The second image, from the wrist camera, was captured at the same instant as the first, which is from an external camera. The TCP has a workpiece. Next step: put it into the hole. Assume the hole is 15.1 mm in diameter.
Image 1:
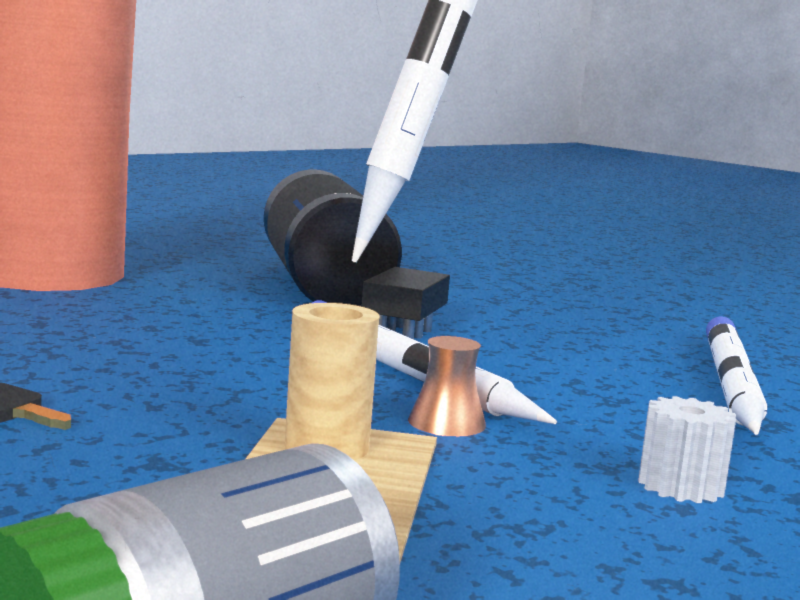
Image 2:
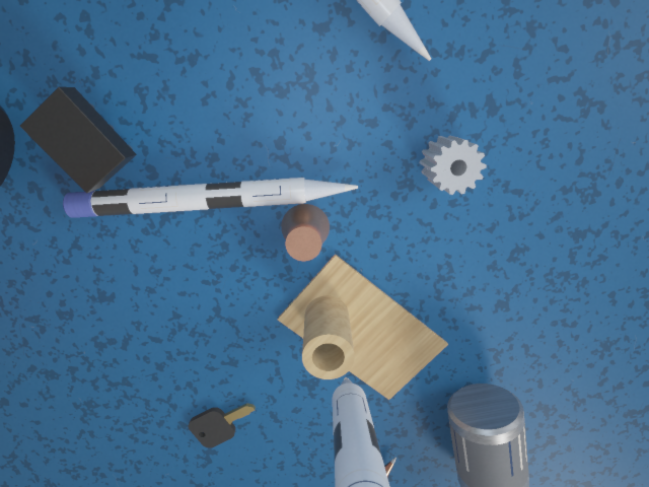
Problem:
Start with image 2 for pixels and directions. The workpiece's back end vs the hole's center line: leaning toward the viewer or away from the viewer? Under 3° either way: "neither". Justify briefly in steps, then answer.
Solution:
If it were straight, the workpiece would be seen about 37° from end-on
It's seen about 17° from end-on
Its back end leans 37 - 17 = 20° toward the viewer, so its leading end points away from the viewer
So: toward
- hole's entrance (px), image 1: (336, 313)
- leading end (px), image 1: (354, 261)
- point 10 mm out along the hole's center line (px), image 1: (338, 278)
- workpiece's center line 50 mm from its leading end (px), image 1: (419, 89)
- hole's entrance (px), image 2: (328, 357)
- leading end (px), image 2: (345, 378)
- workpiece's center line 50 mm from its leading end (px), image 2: (353, 427)
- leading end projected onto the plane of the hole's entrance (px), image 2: (343, 356)
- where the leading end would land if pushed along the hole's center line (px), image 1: (349, 319)
